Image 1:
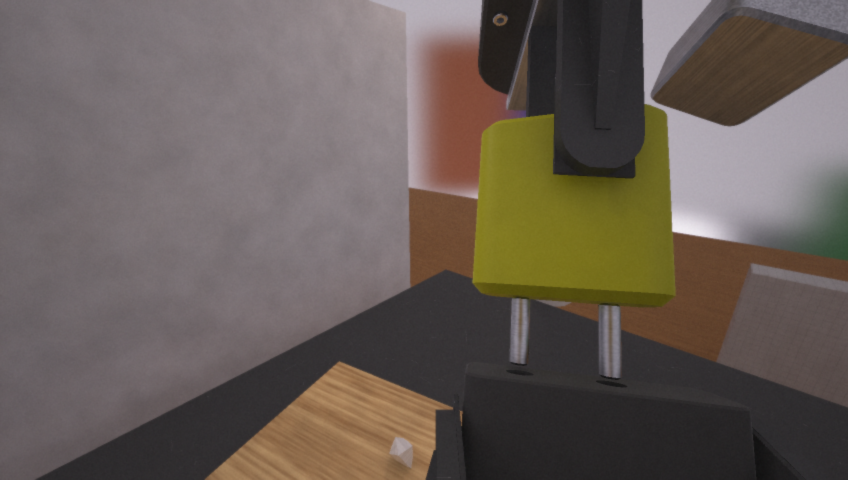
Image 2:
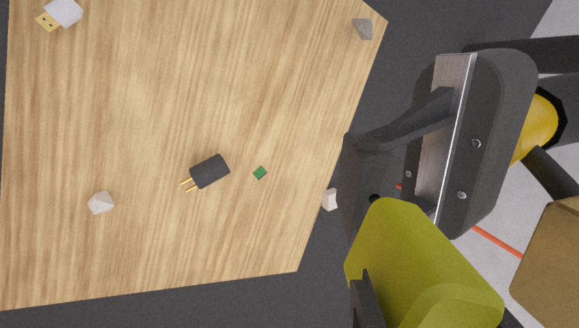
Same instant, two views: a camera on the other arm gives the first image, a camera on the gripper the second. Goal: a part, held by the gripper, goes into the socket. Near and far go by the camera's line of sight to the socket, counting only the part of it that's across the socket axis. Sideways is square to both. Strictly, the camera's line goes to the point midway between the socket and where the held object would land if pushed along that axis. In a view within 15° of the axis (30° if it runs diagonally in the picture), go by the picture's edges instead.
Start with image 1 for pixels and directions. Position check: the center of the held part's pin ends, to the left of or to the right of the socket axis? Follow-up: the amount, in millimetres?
0 mm
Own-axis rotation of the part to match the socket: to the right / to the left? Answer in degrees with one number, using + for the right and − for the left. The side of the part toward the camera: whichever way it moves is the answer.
12.7
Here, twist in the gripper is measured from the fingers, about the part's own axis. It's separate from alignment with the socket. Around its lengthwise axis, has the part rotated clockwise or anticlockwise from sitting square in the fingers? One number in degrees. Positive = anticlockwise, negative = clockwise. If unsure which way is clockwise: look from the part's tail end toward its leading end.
-17.1
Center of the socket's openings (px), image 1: [564, 378]
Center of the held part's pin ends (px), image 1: [562, 370]
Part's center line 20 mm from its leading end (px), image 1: [563, 281]
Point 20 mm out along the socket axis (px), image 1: [565, 286]
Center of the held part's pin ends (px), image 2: [368, 217]
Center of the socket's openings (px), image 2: [371, 215]
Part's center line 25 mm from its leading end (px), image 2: [386, 254]
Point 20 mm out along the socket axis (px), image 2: [385, 243]
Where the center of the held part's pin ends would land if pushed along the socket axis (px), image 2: [367, 215]
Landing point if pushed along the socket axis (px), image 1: [562, 376]
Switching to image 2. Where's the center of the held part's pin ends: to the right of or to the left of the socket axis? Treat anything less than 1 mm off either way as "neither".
Left
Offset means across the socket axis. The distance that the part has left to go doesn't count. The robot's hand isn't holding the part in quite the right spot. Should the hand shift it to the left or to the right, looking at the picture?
It should shift it to the right.
